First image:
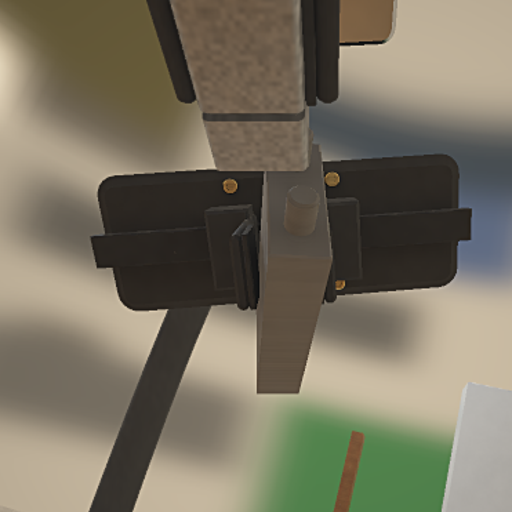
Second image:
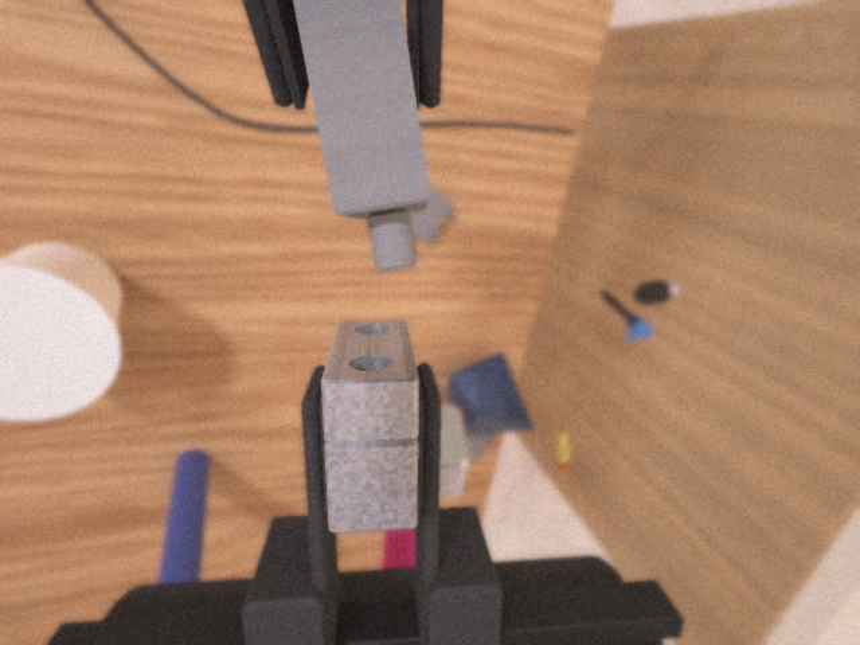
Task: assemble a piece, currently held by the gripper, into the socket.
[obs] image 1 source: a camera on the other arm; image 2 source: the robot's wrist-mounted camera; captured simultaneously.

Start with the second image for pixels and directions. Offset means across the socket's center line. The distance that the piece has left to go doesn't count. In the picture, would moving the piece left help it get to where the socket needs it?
Yes
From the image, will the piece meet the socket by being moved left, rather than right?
Yes
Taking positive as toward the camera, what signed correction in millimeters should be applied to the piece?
-1.1 mm
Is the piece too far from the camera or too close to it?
Too close to the camera, by 1.1 mm.
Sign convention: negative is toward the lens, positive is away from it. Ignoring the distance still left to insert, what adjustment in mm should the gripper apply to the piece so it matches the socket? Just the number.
1.1
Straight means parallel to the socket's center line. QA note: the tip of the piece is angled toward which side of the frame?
Right
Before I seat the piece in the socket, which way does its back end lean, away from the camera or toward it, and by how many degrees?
Away from the camera, by 5.0 degrees.
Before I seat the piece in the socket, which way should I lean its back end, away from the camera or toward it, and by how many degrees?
Toward the camera, by 5.0 degrees.
